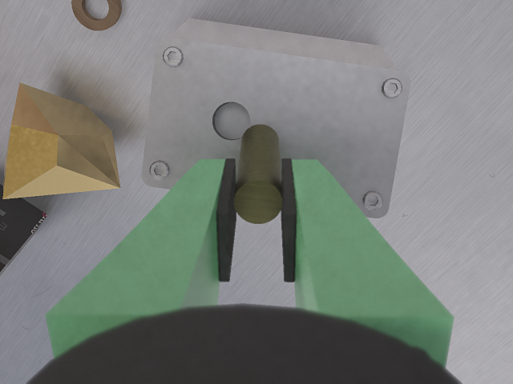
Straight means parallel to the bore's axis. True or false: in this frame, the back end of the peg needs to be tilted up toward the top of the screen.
True
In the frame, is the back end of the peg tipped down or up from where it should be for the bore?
down
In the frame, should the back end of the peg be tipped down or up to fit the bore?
up
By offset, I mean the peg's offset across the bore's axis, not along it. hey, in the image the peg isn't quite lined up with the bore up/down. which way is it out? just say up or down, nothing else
down
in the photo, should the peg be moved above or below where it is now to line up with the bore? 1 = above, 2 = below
1
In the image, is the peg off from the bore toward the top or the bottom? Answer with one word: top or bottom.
bottom
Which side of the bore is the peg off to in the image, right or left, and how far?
Right, 9 mm
